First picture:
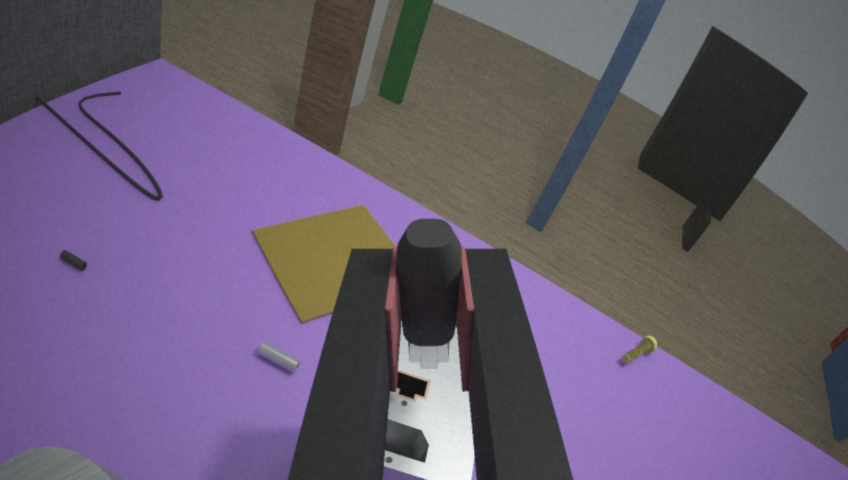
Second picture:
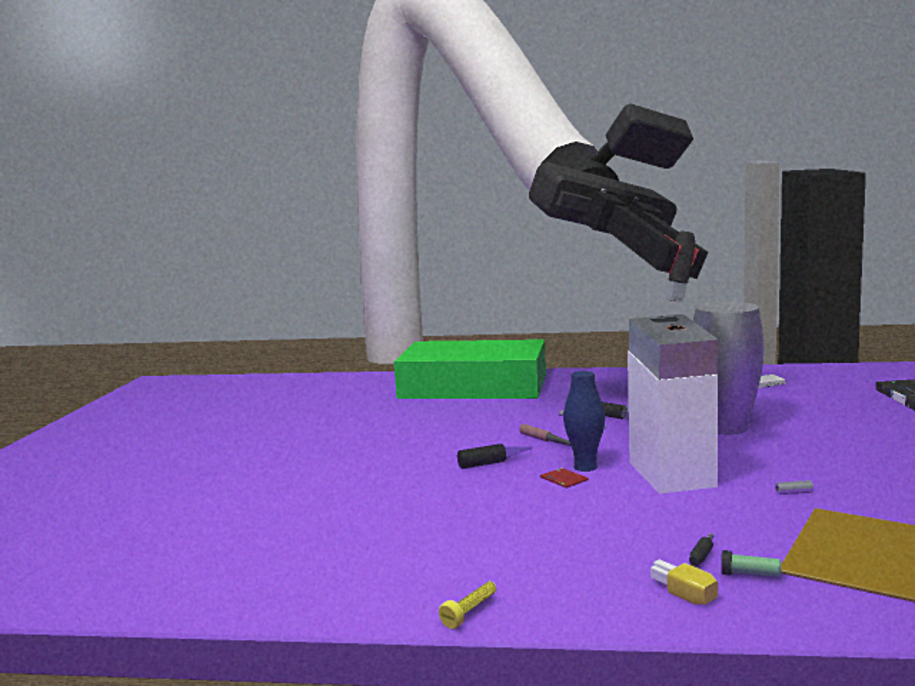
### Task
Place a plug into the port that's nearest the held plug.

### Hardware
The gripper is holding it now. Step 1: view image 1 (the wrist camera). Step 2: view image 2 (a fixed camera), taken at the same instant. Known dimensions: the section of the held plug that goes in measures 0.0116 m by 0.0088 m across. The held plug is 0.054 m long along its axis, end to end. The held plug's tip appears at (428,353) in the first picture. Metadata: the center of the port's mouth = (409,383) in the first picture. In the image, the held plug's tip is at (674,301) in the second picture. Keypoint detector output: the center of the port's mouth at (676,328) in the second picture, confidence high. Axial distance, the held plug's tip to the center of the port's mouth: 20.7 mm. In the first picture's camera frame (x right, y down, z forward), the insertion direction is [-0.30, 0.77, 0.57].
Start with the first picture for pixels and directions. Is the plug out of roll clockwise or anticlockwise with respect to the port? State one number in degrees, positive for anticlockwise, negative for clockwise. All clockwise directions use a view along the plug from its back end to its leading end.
12.2

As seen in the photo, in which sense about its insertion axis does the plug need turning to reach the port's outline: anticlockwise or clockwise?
clockwise
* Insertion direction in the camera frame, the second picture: [0.04, 0.95, 0.31]
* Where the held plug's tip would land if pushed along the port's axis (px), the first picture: (410,390)

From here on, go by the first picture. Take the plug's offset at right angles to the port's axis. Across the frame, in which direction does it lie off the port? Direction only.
right

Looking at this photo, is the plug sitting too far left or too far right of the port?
It's sitting too far right.

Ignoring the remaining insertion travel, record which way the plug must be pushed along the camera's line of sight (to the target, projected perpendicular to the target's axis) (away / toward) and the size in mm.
Away, 3 mm

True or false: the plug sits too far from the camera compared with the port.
False
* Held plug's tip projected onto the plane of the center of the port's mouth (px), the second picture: (673,327)
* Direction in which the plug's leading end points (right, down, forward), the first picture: [0.00, 0.67, 0.75]
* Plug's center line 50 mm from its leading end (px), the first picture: (429,243)

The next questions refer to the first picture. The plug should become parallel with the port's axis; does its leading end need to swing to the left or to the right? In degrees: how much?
Left, 12.1°

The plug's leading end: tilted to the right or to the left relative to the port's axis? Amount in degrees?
Right, 12.1°
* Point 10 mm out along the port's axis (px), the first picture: (417,366)
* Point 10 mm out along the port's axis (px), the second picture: (676,315)

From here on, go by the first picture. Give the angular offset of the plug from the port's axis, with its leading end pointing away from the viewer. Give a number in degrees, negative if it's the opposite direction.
17.1

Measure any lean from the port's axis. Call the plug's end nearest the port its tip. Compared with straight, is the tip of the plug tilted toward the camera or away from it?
The tip is tilted 17.1° away from the camera.
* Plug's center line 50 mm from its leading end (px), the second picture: (686,236)
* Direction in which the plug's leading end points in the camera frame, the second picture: [-0.17, 0.98, 0.02]

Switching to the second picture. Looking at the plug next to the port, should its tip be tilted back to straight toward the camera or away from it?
Its tip should be tilted back away from the camera.

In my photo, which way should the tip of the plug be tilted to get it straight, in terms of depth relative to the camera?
Away from the camera
